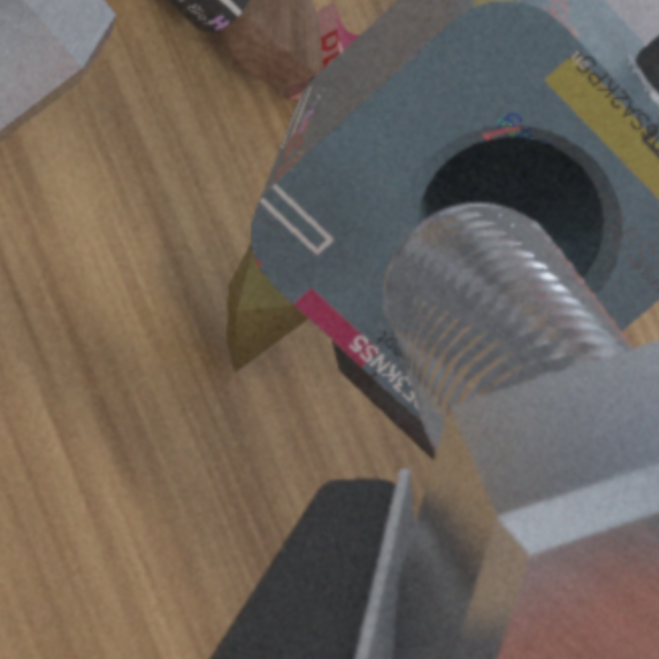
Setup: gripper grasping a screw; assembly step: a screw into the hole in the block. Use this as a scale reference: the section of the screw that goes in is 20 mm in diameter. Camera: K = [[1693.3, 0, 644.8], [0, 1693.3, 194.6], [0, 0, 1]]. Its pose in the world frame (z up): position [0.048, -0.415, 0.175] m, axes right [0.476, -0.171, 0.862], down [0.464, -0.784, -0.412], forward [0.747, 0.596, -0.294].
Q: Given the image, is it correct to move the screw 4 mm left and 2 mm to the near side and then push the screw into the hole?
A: Not yet. That move goes the wrong way. Tilt the screw's rear end 11° left and 3° to the far side, pivoting on its tip. Shift the screw 4 mm right and 2 mm to the near side. Then guide it straight in.

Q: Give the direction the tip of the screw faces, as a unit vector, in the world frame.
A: [0.43, 0.81, -0.39]

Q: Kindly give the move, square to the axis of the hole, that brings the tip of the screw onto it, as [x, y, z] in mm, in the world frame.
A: [1.1, 0.4, 4.3]
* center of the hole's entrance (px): (511, 231)
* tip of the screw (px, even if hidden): (472, 288)
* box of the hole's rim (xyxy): [417, 142, 604, 316]
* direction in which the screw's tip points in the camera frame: [-0.27, -0.28, 0.92]
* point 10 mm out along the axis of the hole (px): (512, 264)
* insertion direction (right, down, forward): [-0.08, -0.33, 0.94]
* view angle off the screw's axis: 22°
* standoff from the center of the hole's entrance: 13 mm
